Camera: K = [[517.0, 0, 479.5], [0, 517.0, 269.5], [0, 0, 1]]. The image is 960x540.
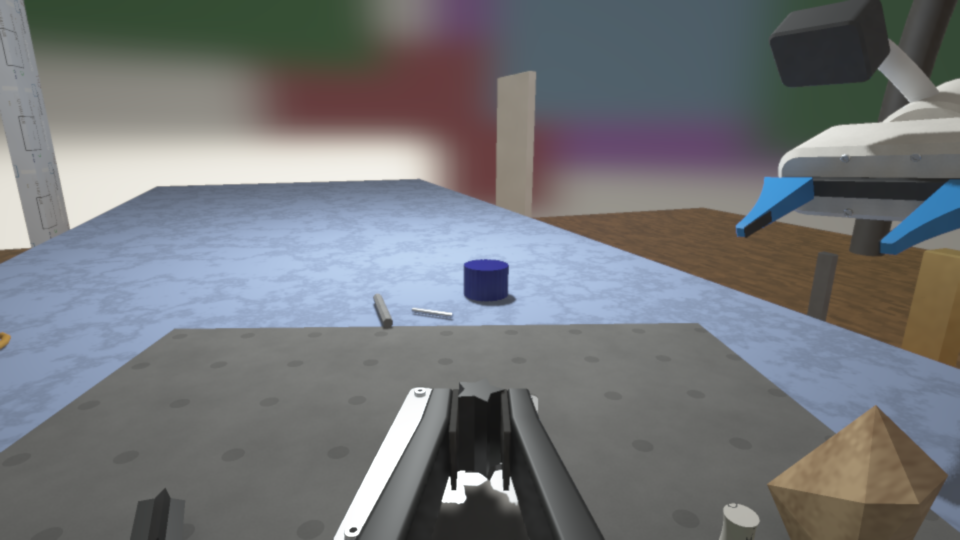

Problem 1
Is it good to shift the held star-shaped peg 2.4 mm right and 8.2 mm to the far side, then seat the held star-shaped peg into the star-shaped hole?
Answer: Not yet. Roll the held star-shaped peg 7.0 degrees clockwise, as seen from its upper end. Then make that move, and guide it straight in.
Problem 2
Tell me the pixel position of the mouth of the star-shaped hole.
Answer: (484, 465)
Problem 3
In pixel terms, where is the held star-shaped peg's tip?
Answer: (478, 462)
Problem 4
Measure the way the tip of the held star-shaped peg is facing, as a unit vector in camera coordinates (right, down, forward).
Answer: [-0.01, 0.96, 0.26]
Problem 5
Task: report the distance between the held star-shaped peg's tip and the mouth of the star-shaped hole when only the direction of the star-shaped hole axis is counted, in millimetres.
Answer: 7.3
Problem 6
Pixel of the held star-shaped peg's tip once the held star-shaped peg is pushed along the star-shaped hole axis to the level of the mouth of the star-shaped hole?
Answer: (478, 479)
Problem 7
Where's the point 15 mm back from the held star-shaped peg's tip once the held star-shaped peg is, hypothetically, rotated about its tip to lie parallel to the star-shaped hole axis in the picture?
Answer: (478, 426)
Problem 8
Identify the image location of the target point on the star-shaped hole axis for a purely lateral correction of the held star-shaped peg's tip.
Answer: (485, 449)
